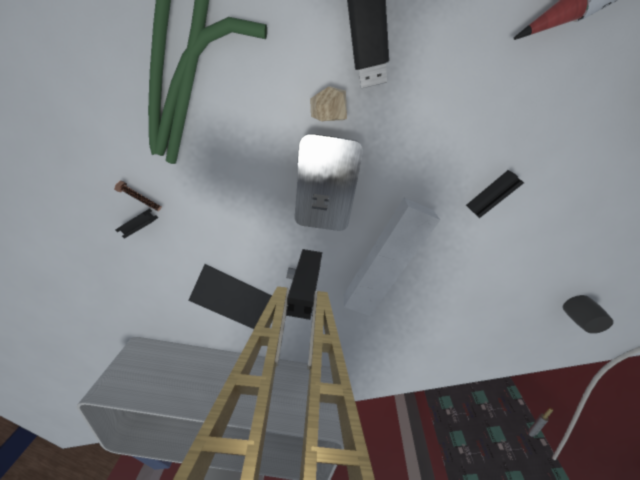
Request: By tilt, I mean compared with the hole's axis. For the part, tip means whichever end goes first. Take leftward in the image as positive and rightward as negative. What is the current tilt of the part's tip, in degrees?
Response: -3°
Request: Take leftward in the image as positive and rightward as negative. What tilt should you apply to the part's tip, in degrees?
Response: 3°
